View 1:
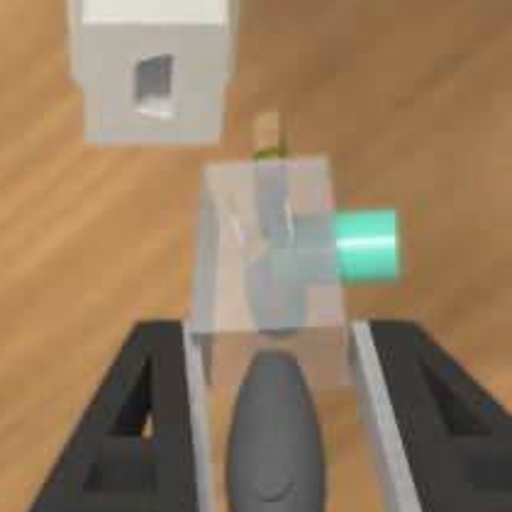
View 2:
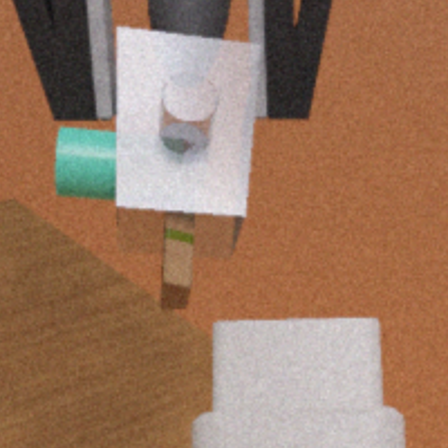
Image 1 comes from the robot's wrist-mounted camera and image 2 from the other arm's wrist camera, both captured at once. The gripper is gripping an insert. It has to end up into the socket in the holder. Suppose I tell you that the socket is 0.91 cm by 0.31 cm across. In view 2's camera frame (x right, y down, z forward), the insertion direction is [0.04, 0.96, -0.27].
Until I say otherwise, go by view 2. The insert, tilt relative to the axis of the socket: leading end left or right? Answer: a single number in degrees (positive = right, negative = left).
-1
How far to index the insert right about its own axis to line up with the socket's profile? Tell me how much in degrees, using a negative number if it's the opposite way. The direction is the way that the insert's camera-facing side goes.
-10
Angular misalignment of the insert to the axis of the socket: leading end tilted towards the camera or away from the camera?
towards
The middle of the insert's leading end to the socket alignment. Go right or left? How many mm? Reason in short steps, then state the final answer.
Leading end at [175, 297], socket at [296, 345]
Gap along the axis ≈ 4.7 mm
Pushed straight in, it lands at [174, 350]
Its miss has a component of 121.5 px left
Scale that way ≈ 11.68 px/mm
Offset = 121.5 / 11.68 = 10.4 mm
Answer: right, 10.4 mm
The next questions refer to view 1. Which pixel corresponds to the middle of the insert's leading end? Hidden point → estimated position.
[270, 133]
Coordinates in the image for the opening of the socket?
[154, 87]
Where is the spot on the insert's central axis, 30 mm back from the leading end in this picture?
[275, 443]
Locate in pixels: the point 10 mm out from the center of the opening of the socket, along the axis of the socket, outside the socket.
[155, 179]
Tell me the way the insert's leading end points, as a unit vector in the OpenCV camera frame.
[0.02, -0.91, 0.42]
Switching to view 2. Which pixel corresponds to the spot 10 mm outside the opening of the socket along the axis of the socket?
[293, 236]
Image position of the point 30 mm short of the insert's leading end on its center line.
[188, 8]
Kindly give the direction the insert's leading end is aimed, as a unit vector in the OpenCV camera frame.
[0.02, 0.95, -0.32]
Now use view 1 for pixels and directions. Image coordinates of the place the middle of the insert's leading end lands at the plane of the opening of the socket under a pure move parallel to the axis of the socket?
[268, 90]
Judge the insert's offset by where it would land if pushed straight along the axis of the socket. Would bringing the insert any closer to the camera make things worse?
No
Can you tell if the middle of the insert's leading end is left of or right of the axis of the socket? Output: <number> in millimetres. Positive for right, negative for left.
10.4
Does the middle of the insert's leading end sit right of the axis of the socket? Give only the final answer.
yes
